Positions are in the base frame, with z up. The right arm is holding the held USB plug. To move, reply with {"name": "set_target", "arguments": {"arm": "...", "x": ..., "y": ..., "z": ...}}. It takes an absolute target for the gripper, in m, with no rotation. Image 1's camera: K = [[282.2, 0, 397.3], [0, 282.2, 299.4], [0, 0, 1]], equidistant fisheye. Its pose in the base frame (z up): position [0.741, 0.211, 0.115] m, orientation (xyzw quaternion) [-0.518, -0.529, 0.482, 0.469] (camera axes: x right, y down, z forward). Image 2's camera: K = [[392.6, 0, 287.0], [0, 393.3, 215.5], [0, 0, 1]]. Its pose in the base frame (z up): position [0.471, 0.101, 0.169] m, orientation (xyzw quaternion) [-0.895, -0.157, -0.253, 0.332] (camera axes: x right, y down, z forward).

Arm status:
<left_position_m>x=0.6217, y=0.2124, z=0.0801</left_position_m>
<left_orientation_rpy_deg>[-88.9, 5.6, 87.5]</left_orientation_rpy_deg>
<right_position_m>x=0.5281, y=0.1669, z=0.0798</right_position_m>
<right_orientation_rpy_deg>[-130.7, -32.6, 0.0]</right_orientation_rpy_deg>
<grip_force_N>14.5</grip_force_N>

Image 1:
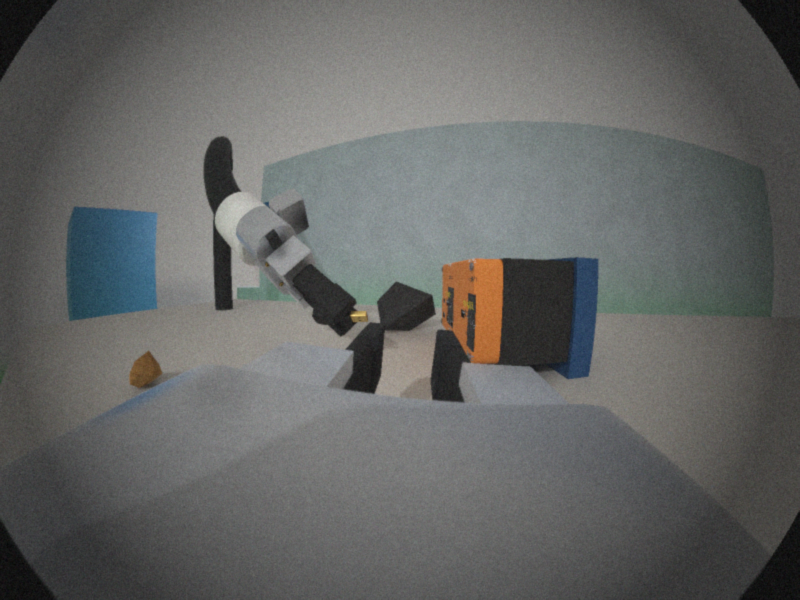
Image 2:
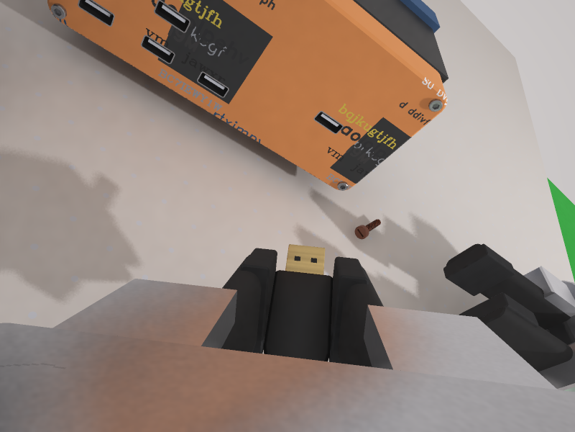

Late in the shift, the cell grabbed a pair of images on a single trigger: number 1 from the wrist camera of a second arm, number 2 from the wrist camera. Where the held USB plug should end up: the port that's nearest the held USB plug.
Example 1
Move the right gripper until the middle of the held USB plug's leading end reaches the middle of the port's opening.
{"name": "set_target", "arguments": {"arm": "right", "x": 0.5313, "y": 0.2405, "z": 0.0825}}

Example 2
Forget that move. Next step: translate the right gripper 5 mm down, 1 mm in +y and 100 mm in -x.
{"name": "set_target", "arguments": {"arm": "right", "x": 0.4281, "y": 0.1679, "z": 0.0748}}
